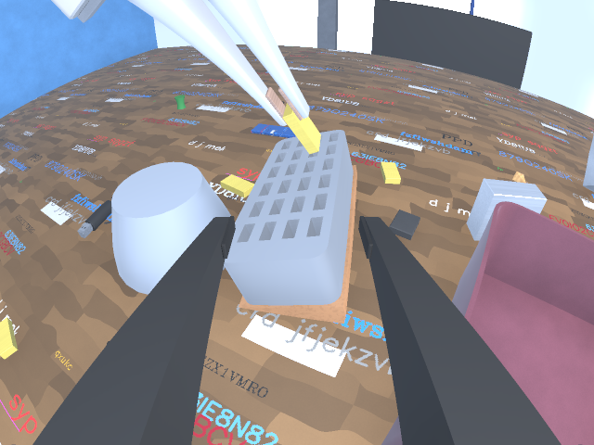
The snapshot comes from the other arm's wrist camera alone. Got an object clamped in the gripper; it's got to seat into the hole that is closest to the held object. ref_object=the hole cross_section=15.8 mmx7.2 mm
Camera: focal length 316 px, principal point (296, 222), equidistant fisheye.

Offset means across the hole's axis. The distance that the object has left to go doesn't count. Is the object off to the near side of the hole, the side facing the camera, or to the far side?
far
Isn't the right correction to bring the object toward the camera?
Yes
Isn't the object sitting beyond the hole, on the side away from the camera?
Yes
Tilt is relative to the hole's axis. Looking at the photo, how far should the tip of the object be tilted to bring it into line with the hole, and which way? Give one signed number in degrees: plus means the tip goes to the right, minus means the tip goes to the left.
-16°
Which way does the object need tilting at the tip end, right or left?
Left
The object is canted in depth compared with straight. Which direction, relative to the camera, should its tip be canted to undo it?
Toward the camera
